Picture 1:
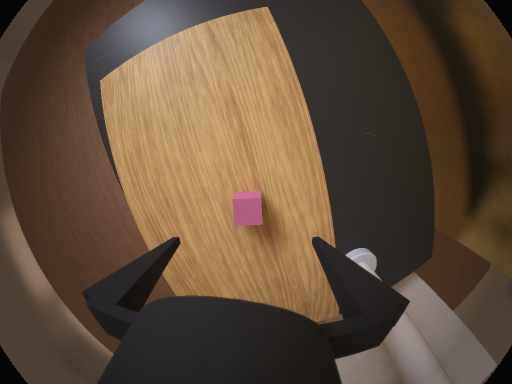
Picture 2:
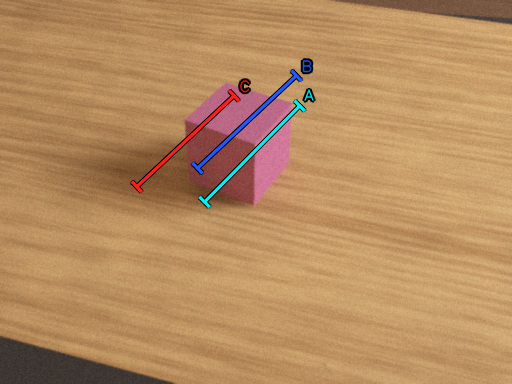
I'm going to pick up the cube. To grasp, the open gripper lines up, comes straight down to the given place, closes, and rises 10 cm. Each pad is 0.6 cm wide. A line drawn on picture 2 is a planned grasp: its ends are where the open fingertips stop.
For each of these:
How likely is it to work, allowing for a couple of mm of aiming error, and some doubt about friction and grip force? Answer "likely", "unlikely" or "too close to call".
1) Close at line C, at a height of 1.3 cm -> unlikely
